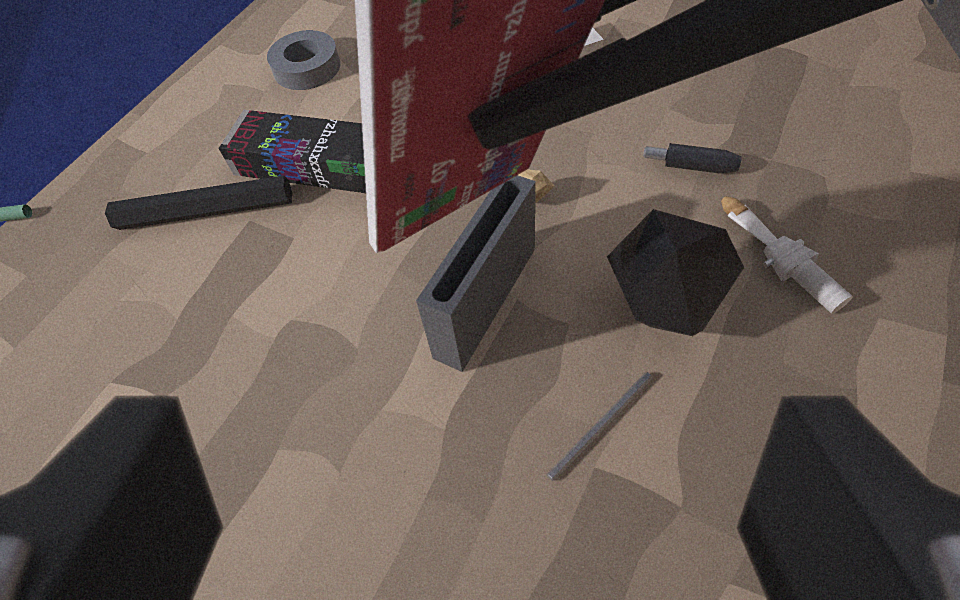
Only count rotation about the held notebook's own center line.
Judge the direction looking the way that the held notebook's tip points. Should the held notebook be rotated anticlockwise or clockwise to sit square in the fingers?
Clockwise

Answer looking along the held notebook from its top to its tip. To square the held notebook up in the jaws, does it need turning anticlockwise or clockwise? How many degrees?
Clockwise, 14 deg
